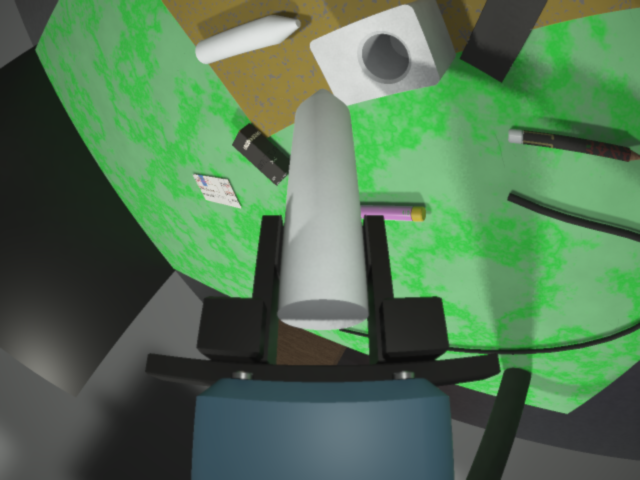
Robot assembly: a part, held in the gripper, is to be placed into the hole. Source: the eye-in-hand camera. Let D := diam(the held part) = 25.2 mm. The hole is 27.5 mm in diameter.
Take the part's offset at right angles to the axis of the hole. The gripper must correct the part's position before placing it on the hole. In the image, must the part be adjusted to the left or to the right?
To the right
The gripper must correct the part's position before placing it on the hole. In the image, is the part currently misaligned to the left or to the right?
To the left
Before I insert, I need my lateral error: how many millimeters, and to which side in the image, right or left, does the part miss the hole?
18.7 mm, left
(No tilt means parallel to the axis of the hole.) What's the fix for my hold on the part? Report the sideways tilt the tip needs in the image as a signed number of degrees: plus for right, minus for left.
29°
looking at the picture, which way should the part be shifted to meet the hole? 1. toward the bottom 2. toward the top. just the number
2
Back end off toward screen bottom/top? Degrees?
Toward screen bottom, 4°
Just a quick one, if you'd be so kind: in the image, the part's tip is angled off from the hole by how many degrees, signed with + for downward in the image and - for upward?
-4°
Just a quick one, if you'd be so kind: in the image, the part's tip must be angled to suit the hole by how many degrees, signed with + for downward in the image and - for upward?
+4°
